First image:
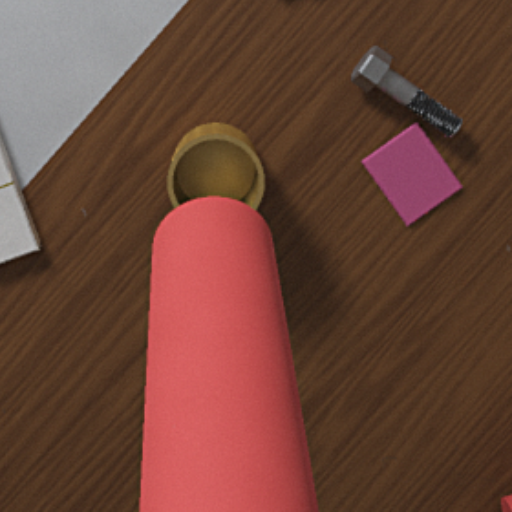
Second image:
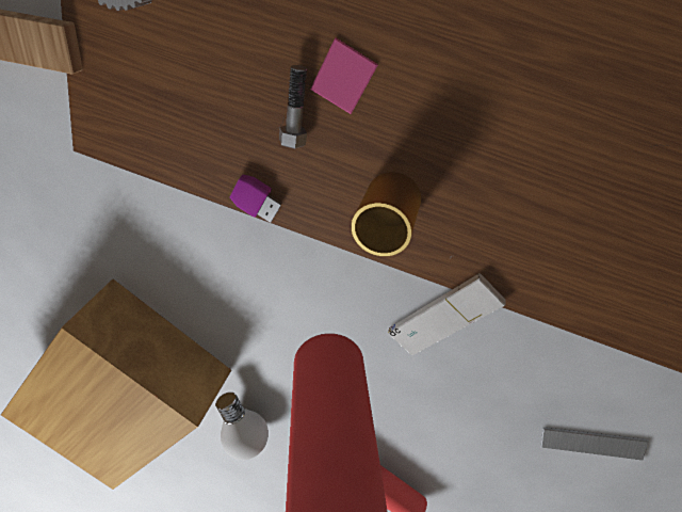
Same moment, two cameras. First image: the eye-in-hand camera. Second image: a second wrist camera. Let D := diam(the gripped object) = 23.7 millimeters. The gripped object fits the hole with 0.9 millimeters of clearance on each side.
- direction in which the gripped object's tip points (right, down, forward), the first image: [-0.05, -0.40, 0.92]
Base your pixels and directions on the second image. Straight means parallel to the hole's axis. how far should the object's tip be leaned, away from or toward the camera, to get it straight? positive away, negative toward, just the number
-16°
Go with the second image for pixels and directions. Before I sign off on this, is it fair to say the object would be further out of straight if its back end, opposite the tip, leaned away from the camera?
No
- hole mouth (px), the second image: x=380, y=230
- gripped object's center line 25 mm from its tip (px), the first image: x=218, y=332
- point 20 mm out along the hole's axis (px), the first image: x=216, y=194
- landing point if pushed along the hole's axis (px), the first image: x=213, y=178
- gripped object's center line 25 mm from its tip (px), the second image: x=331, y=412
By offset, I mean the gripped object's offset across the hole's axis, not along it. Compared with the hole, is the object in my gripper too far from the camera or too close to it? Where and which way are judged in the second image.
It's too far from the camera.
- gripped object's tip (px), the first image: x=213, y=248
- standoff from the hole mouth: 88 mm
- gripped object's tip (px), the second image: x=328, y=363
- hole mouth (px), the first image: x=215, y=182
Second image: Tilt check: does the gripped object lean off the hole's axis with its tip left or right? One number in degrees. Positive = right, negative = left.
-14
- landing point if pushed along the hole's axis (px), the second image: x=379, y=232
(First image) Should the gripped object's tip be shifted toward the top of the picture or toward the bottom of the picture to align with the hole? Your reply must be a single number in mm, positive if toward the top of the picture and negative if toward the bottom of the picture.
-1
